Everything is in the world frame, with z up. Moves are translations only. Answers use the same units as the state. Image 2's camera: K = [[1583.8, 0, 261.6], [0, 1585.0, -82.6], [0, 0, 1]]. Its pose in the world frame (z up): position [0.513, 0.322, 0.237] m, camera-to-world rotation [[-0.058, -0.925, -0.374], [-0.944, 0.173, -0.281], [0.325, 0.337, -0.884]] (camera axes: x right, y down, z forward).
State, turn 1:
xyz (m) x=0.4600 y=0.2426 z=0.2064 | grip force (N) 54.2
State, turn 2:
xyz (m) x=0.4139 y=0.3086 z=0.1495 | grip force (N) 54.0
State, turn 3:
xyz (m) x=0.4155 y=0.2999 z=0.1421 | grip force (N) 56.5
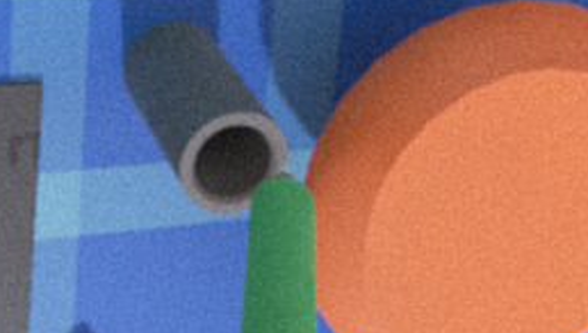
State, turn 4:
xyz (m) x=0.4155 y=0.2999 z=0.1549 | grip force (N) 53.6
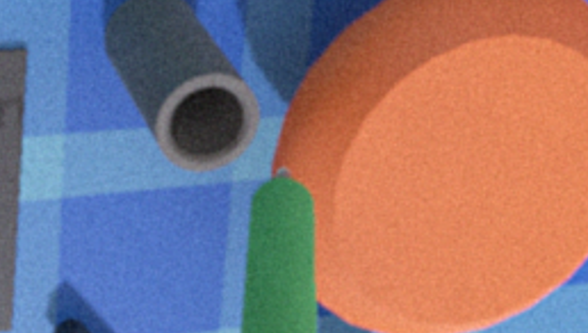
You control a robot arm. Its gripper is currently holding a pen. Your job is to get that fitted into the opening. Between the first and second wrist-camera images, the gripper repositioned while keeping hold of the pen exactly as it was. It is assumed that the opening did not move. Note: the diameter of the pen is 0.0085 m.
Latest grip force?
53.6 N

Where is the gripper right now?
x=0.4155 y=0.2999 z=0.1549

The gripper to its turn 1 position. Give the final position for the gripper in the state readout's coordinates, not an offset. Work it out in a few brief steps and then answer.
Now at x=0.4155 y=0.2999 z=0.1549
Move by x=0.0445 y=-0.0573 z=0.0515
x: 0.4155 + 0.0445 = 0.4600
y: 0.2999 - 0.0573 = 0.2426
z: 0.1549 + 0.0515 = 0.2064
Answer: x=0.4600 y=0.2426 z=0.2064
